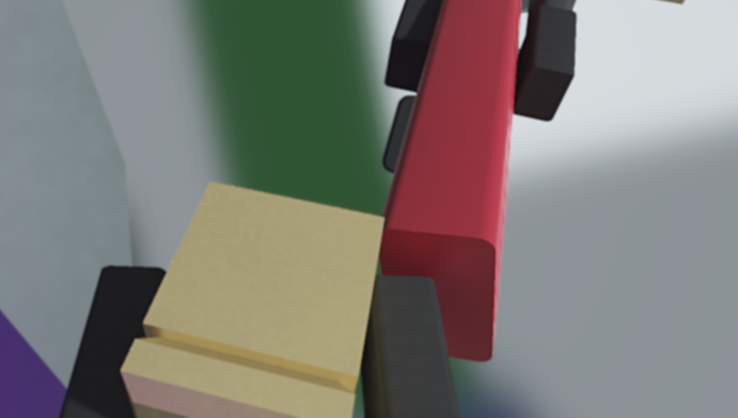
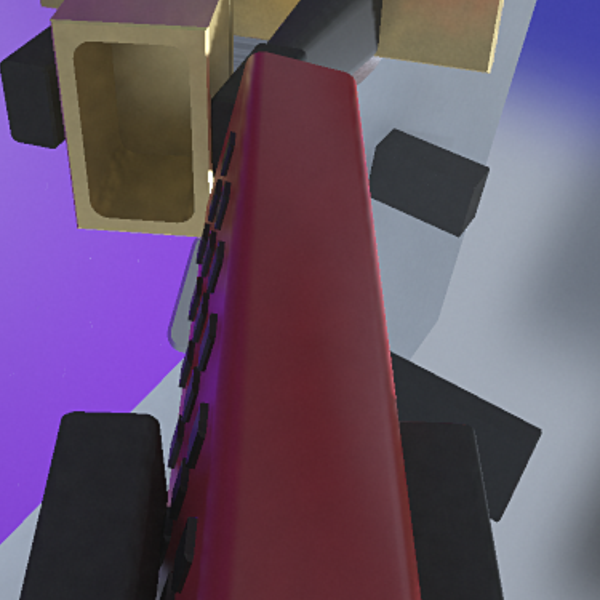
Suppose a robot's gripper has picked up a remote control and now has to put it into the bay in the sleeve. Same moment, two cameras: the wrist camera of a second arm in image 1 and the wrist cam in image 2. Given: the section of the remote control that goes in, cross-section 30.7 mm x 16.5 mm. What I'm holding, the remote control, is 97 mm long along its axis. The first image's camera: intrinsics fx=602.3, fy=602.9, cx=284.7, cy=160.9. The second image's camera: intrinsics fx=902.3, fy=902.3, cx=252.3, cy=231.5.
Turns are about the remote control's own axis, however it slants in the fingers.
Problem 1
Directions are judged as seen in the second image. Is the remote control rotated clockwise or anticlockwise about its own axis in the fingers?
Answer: clockwise

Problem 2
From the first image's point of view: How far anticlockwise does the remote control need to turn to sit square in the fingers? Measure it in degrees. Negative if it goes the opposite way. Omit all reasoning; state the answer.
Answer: -14

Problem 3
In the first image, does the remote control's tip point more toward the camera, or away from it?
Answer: toward

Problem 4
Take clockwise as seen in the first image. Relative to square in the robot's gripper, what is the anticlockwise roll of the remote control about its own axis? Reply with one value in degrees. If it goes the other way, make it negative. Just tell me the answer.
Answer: 14

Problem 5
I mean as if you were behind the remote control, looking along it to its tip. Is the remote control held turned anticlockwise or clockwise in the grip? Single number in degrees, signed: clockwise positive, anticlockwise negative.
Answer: 14
